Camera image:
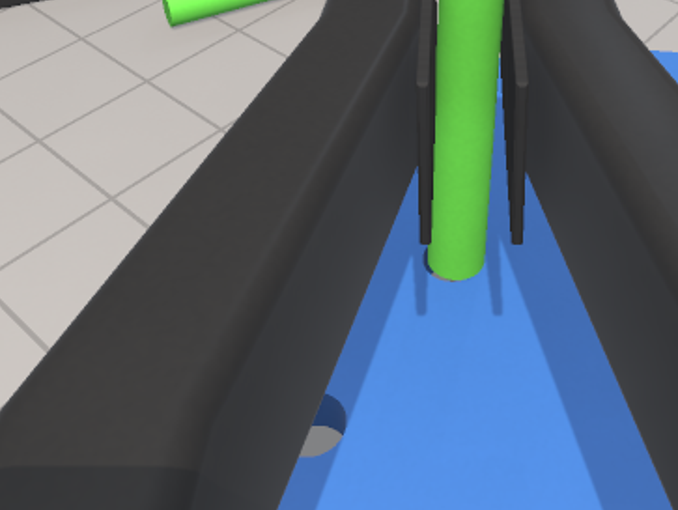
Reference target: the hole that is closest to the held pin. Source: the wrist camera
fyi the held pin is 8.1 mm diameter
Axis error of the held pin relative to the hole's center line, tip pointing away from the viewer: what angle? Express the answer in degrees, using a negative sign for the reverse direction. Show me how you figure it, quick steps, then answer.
If it were straight, the held pin would be seen about 44° from end-on
It's seen about 46° from end-on
Its top leans 46 - 44 = 2° away from the viewer, so its tip points toward the viewer
Answer: -2

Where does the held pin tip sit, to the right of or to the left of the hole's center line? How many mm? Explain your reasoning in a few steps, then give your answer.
Tip at [456, 258], hole at [452, 258]
Gap along the axis ≈ 0.4 mm
Pushed straight in, it lands at [456, 260]
Its miss has a component of 3.6 px to the right
Scale that way ≈ 7.12 px/mm
Offset = 3.6 / 7.12 = 0.5 mm
Answer: 0.5 mm right

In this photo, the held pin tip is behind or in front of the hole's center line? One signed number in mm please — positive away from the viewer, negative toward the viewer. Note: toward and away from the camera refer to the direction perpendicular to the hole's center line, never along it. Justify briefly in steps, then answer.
Tip at [456, 258], hole at [452, 258]
Gap along the axis ≈ 0.4 mm
Pushed straight in, it lands at [456, 260]
Its miss has a component of 1.7 px toward the viewer
Scale that way ≈ 5.46 px/mm
Offset = 1.7 / 5.46 = 0.3 mm
Answer: -0.3
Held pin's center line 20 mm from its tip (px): [462, 143]
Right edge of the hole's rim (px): [482, 258]
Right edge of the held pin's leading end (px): [484, 258]
